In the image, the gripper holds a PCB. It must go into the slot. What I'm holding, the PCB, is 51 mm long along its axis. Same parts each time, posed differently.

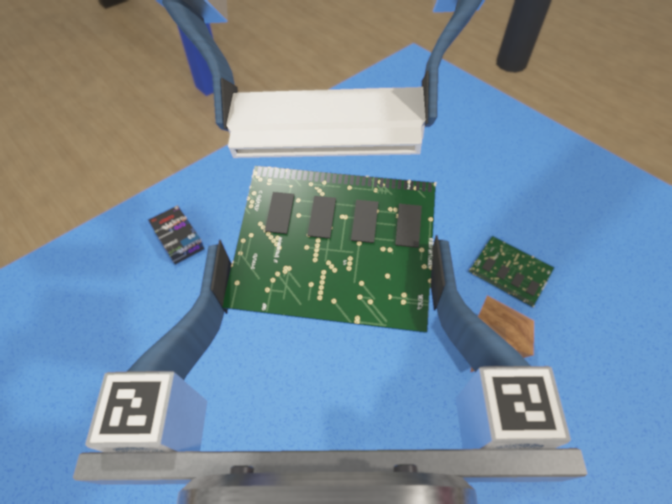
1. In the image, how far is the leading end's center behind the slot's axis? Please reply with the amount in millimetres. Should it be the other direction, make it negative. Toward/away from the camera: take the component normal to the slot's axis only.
1.2
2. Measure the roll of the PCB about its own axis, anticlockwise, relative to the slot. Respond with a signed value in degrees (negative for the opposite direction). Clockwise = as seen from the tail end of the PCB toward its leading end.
-2
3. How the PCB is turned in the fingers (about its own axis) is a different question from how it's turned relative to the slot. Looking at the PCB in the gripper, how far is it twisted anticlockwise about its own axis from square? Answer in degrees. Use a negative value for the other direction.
1
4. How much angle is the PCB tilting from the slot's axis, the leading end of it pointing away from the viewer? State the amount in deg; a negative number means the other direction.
-7
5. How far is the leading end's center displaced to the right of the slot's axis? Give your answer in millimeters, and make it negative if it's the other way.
7.3
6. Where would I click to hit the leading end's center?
(344, 174)

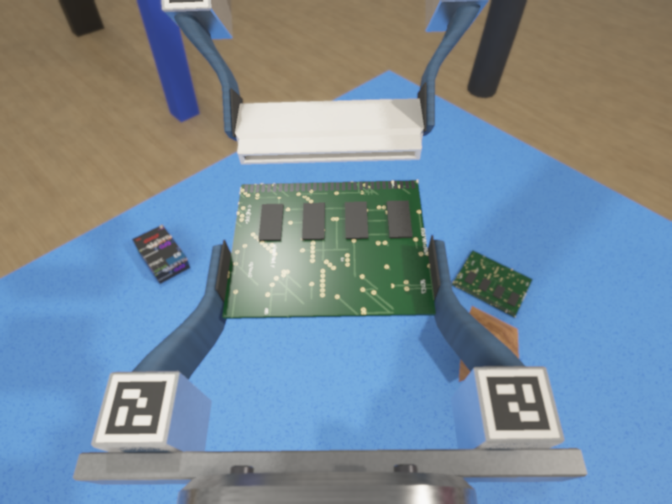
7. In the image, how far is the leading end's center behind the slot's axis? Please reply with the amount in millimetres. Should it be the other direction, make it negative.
0.0
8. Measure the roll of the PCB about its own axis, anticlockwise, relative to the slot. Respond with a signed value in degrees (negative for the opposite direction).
0
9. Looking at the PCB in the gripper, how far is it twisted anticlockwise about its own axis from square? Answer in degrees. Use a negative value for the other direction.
0
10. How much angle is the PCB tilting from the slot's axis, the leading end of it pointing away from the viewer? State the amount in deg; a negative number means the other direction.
0
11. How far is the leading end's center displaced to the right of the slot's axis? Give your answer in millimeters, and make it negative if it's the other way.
0.0
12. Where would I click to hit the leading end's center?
(329, 183)

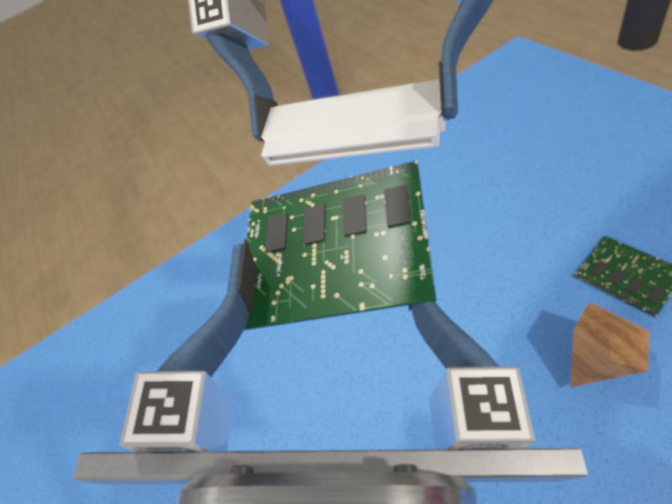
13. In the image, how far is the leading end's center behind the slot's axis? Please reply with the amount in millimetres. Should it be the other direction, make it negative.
1.3
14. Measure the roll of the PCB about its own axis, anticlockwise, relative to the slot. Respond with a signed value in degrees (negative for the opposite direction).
1
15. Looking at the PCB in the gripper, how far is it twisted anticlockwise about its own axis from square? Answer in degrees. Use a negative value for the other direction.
18
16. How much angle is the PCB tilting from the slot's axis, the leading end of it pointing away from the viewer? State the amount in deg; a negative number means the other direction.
5
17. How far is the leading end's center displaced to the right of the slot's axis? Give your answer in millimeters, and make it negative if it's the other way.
-2.8
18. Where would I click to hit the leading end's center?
(330, 183)

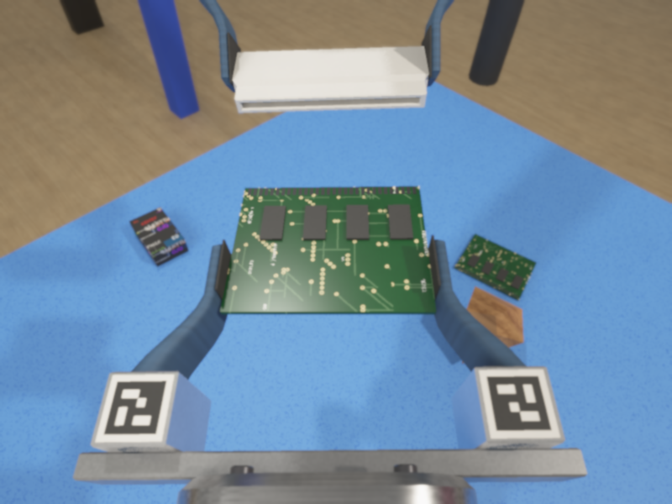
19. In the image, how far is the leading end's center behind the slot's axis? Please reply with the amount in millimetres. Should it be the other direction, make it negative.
17.3
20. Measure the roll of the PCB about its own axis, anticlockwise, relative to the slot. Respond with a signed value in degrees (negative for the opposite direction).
0
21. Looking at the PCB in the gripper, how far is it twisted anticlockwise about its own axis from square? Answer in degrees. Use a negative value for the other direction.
0
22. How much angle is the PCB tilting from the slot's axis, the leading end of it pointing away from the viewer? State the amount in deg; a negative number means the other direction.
5
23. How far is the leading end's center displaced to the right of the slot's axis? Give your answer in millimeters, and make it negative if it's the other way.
0.5
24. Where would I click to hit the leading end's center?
(331, 188)

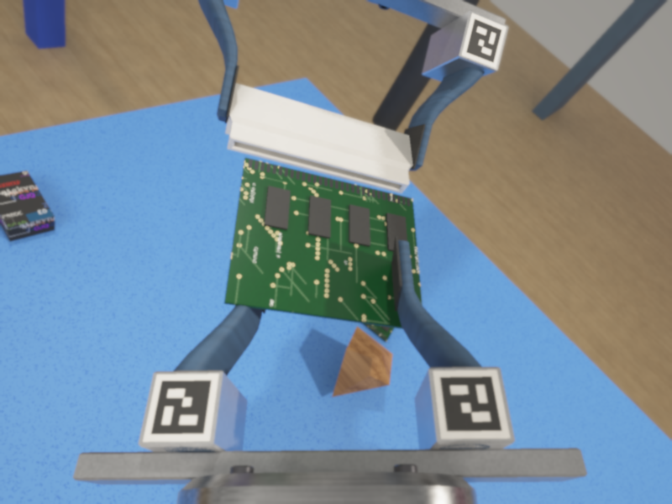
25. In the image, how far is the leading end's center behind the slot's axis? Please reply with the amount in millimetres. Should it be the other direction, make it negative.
-0.5
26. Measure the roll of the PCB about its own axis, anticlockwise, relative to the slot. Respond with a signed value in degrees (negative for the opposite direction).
0
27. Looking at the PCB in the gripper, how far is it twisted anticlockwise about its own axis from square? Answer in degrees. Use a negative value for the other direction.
-23
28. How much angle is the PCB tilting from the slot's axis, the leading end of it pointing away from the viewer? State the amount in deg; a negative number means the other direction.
-3
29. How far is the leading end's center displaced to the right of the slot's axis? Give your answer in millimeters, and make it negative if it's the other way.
3.8
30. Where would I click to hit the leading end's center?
(333, 180)

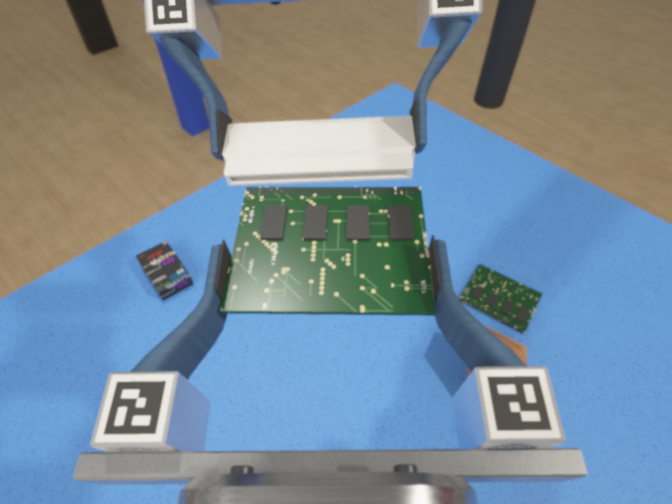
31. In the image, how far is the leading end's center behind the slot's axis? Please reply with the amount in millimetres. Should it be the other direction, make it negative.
2.0
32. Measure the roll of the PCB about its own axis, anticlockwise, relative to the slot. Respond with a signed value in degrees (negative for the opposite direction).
-2
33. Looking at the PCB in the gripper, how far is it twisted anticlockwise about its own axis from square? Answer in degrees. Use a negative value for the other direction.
0
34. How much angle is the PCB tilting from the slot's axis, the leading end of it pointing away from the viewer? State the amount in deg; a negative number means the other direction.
4
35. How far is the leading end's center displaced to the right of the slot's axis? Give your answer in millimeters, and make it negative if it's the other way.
5.3
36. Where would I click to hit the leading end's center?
(332, 188)

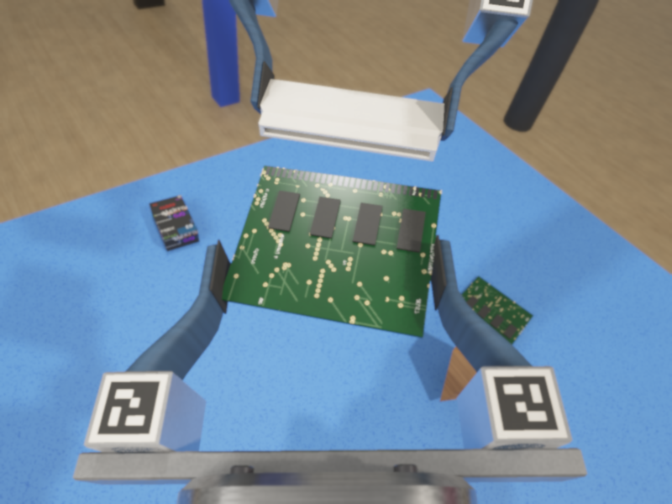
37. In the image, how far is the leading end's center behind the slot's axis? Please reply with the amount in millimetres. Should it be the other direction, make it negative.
-3.3
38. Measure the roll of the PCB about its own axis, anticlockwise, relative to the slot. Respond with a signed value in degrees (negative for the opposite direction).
4
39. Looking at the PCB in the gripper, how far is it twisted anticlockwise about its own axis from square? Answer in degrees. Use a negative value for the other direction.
1
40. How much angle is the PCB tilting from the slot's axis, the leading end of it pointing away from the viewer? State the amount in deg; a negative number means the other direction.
-9
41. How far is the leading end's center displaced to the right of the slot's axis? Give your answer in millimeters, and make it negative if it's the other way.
4.2
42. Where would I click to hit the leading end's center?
(350, 178)

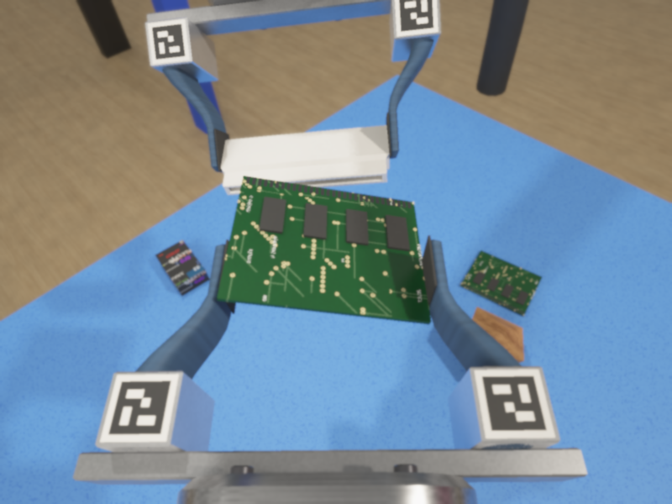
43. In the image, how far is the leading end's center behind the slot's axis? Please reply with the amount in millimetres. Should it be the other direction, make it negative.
-15.6
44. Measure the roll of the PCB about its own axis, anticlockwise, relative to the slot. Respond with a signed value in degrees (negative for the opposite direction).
-18
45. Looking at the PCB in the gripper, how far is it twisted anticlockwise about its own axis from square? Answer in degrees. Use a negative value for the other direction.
-13
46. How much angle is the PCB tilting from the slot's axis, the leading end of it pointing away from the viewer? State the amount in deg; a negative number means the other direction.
7
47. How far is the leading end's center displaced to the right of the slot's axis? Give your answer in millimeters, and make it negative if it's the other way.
9.9
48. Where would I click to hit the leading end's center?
(330, 190)
